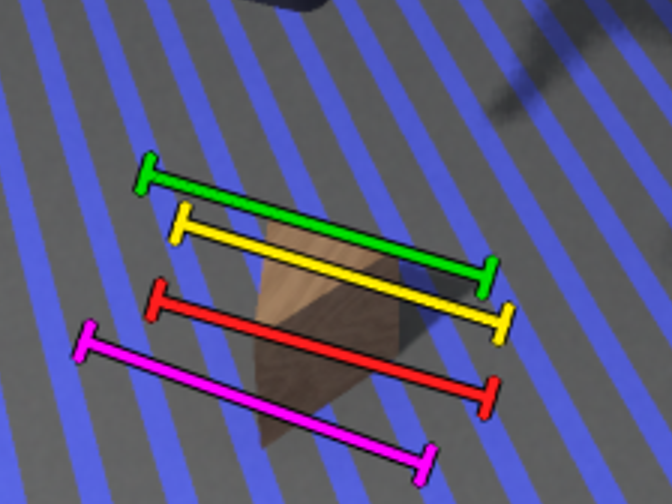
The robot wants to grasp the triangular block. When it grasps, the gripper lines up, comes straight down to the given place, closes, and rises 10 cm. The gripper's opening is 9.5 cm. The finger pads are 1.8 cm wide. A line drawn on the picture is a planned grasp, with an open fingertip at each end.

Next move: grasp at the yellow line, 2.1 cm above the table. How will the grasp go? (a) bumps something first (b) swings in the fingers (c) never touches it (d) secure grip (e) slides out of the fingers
d
